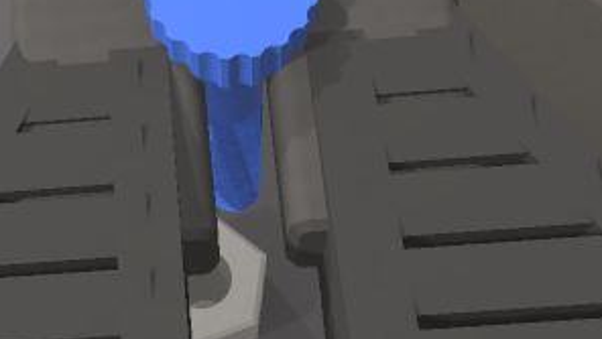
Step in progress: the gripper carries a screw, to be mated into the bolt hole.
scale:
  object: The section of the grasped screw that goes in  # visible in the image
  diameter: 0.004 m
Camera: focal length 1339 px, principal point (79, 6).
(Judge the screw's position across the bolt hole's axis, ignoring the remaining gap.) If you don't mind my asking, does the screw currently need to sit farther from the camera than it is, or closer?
closer
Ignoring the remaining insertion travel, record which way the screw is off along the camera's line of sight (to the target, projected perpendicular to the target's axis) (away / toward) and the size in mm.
Away, 3 mm
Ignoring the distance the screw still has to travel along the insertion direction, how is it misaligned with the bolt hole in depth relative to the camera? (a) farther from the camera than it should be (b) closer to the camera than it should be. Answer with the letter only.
a
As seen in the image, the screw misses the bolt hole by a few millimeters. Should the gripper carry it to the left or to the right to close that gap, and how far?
To the left, 3 mm
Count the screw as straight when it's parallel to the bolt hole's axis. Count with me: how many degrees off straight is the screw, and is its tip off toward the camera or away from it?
4 degrees, toward the camera.
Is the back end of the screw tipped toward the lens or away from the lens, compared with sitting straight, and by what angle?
Away from the lens, 4°
